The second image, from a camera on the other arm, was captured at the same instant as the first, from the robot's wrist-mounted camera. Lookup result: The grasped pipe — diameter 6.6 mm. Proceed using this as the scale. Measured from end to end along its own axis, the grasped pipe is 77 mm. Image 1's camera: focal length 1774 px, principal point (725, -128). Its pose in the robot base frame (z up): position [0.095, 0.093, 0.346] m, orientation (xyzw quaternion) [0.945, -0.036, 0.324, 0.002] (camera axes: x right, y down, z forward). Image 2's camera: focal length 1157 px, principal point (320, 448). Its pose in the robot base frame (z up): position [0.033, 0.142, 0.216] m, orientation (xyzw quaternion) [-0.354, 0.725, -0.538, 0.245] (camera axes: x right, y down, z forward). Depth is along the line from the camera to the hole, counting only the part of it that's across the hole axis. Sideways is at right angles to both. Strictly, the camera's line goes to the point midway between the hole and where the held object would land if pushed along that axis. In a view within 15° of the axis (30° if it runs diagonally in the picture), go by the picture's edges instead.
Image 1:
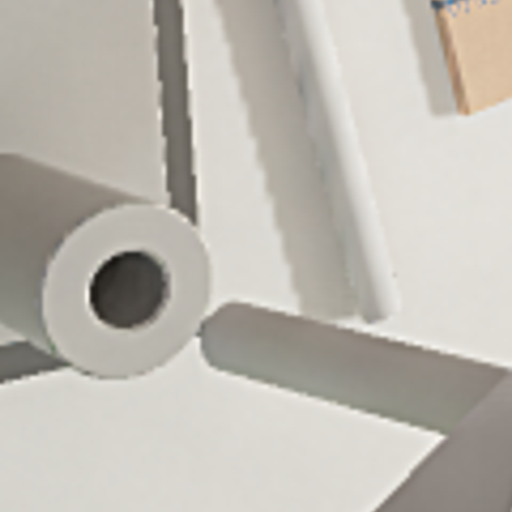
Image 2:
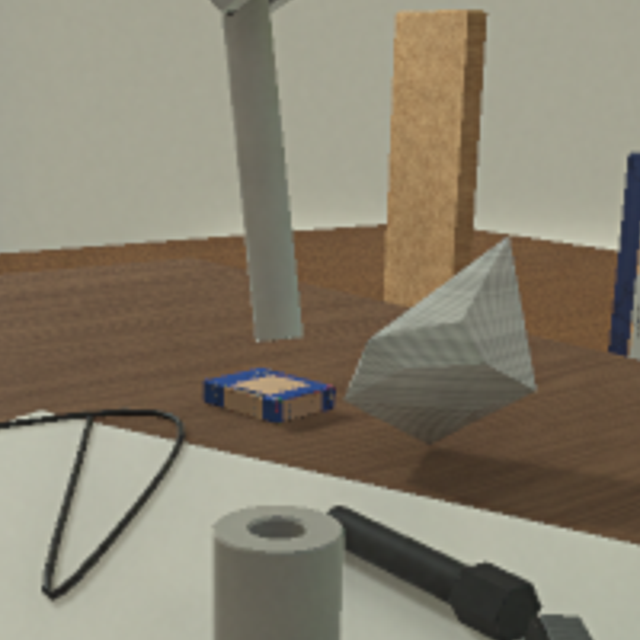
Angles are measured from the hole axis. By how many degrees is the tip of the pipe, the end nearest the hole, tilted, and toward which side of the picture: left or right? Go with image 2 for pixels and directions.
7° to the right
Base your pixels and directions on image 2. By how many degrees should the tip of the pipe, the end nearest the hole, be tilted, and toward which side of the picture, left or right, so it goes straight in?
7° to the left
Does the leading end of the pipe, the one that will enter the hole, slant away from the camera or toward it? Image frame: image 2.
toward
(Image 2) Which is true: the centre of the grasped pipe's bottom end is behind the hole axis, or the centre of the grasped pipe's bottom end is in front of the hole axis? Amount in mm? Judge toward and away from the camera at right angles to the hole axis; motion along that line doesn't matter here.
0 mm
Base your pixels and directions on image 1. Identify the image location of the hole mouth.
(129, 290)
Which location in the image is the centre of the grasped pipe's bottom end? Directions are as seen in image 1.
(229, 335)
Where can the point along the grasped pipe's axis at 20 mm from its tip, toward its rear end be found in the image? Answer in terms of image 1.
(368, 373)
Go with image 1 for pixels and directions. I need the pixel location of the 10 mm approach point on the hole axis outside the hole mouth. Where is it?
(162, 306)
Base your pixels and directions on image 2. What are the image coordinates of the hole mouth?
(278, 527)
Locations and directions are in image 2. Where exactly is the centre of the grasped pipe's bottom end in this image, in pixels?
(279, 339)
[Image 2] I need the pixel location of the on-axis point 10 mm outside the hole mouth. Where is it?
(279, 462)
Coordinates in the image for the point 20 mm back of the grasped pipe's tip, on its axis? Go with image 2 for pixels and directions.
(264, 193)
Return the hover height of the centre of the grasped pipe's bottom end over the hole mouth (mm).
28 mm
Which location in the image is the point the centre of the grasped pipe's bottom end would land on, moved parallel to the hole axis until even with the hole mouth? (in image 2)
(276, 527)
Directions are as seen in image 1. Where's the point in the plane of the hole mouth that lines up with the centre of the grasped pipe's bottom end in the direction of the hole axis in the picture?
(128, 287)
